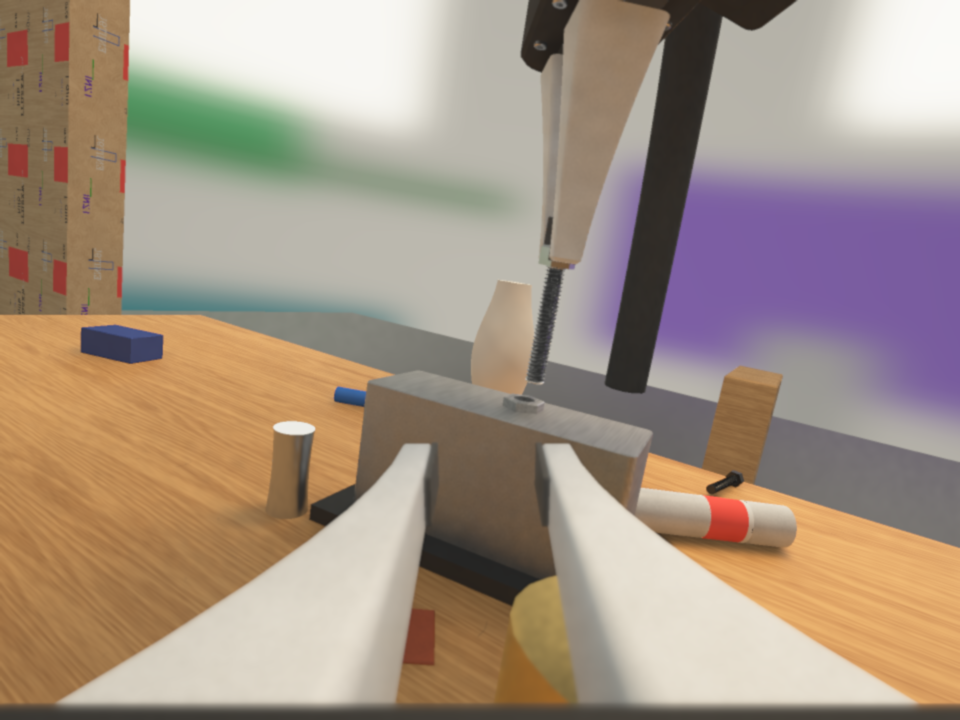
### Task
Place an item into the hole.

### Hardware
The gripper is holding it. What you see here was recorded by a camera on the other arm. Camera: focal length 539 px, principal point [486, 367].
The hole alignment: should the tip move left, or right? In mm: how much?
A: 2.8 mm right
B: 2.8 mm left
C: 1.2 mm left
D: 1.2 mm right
B
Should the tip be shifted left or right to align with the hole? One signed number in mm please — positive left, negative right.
2.8
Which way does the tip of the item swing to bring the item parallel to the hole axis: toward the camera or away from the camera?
Toward
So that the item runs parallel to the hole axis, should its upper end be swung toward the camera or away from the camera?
Away
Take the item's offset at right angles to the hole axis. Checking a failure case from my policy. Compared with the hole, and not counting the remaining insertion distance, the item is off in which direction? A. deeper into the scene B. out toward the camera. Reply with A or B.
A
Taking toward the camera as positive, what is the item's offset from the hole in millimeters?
-5.1 mm
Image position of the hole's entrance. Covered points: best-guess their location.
[524, 398]
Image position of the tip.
[534, 381]
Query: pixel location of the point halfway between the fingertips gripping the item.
[558, 262]
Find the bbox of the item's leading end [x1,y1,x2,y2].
[525, 378, 543, 384]
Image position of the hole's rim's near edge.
[523, 401]
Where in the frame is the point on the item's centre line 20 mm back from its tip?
[543, 334]
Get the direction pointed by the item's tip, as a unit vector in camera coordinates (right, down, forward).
[-0.16, 0.95, 0.25]
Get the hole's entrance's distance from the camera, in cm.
21.7 cm
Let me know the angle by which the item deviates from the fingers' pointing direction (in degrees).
6
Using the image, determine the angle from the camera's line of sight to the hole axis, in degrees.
77
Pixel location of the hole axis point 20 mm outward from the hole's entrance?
[532, 350]
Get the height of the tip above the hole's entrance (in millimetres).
6.7
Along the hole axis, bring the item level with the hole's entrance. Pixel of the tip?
[531, 397]
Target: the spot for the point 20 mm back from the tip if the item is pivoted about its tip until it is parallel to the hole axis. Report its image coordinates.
[543, 333]
